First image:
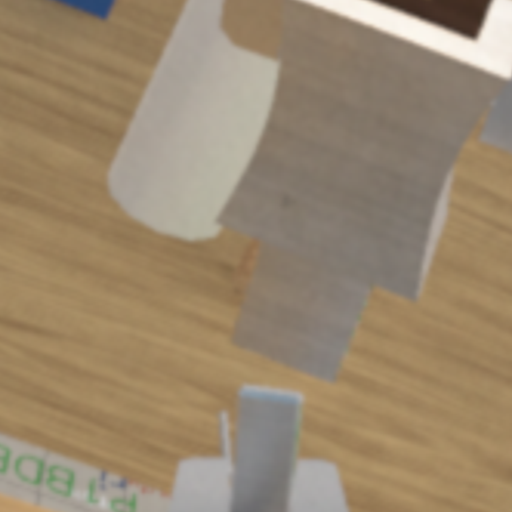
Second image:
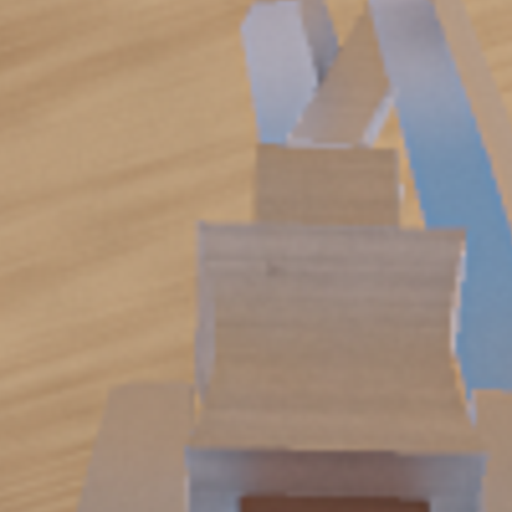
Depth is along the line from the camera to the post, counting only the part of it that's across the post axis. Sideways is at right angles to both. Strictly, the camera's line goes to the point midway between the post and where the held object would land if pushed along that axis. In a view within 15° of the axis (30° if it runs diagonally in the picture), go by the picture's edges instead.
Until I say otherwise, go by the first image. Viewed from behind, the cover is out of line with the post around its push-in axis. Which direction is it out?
Clockwise
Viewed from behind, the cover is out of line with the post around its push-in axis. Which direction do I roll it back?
Counterclockwise
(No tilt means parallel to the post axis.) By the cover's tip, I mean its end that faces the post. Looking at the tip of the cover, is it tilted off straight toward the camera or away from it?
Away
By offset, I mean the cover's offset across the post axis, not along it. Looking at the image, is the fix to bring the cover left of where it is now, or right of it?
The fix is to bring it left.
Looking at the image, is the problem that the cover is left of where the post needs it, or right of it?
It's right of it.
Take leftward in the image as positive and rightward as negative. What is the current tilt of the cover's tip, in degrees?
11.4°
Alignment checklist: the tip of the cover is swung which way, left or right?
left
